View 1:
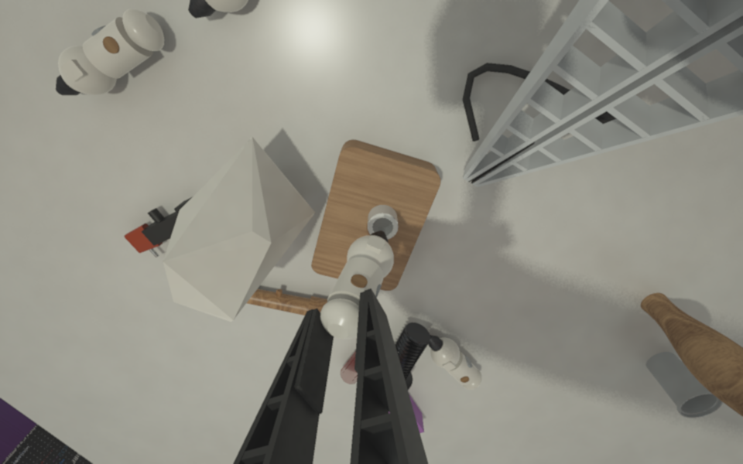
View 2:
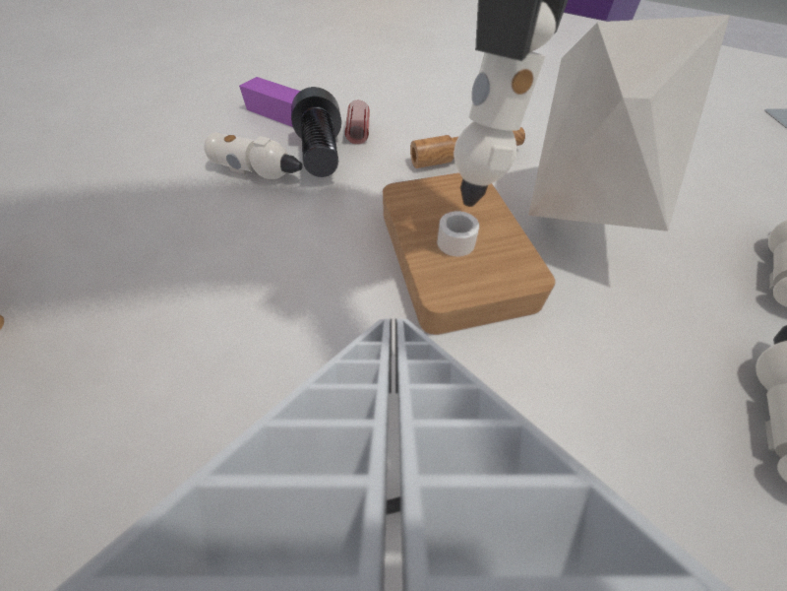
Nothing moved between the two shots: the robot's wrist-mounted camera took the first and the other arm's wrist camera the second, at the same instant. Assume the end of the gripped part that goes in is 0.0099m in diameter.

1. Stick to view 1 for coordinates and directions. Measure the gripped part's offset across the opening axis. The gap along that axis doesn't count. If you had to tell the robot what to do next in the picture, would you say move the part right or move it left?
I'd say move it right.
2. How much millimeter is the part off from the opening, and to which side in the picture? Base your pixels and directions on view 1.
1 mm to the left
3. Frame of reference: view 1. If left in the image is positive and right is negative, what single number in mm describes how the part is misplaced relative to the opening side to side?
+1 mm
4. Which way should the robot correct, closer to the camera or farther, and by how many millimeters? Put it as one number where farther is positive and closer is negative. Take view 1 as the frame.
+2 mm
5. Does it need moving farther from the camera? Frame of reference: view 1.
Yes.
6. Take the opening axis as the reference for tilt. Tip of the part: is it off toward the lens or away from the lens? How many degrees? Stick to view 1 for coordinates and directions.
Toward the lens, 6.2°
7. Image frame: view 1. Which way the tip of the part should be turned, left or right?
It should be turned to the left.
